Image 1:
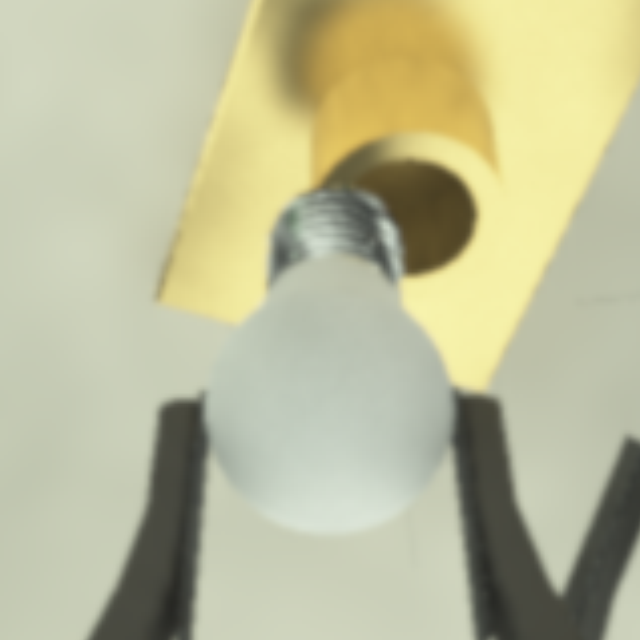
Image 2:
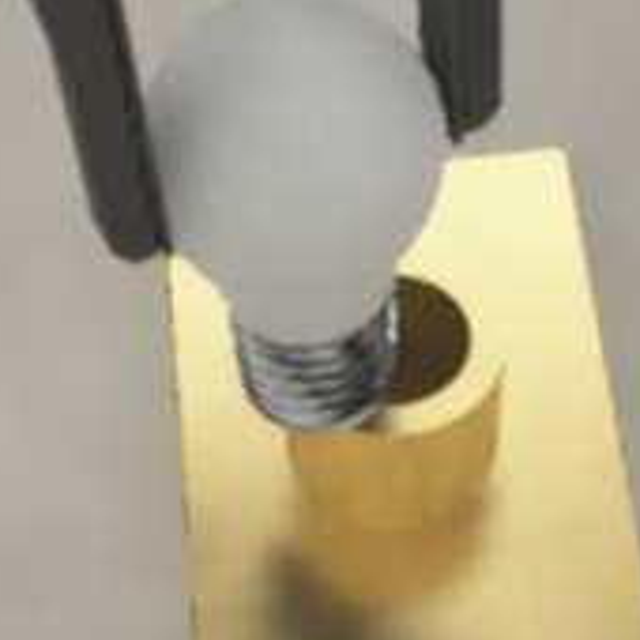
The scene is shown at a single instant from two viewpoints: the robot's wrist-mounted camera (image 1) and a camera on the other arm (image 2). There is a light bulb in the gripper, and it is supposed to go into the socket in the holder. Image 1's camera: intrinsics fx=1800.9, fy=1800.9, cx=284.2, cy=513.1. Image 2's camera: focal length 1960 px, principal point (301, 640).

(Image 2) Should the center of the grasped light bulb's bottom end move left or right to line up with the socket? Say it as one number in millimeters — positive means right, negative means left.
+7

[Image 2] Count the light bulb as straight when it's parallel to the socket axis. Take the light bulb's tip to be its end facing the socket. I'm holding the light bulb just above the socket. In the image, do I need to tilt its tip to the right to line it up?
No

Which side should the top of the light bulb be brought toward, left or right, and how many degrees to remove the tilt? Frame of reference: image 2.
Right, 2°

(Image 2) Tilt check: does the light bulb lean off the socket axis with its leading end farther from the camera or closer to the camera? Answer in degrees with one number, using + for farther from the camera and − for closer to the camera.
0

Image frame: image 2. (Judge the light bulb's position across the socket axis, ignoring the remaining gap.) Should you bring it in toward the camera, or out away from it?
Out away from it

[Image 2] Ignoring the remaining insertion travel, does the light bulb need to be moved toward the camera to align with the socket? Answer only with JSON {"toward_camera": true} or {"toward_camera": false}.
{"toward_camera": false}

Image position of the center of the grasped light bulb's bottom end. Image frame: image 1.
(334, 240)

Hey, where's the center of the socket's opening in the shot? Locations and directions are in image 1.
(408, 219)

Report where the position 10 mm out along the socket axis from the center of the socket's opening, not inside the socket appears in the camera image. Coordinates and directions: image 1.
(412, 272)

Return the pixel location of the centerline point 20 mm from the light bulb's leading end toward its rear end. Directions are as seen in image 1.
(331, 353)

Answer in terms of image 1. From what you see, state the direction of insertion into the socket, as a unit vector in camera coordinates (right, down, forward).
[0.01, -0.66, 0.75]

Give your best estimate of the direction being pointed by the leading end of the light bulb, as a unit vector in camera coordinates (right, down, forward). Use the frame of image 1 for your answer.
[0.04, -0.65, 0.75]

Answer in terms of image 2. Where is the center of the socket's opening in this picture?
(390, 338)

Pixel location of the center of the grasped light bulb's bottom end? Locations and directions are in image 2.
(317, 371)

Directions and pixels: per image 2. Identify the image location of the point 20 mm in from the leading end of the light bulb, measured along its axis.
(300, 225)

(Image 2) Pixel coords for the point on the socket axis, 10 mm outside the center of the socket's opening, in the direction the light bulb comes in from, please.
(389, 268)

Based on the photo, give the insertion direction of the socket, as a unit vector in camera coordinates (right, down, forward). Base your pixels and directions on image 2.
[0.05, 0.46, 0.89]

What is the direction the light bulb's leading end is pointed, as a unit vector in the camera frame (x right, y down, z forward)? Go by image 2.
[0.07, 0.45, 0.89]

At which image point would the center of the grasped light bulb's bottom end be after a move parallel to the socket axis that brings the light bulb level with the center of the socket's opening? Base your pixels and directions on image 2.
(318, 382)

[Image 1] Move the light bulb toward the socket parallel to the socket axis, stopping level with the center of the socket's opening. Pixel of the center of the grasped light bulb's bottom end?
(334, 232)
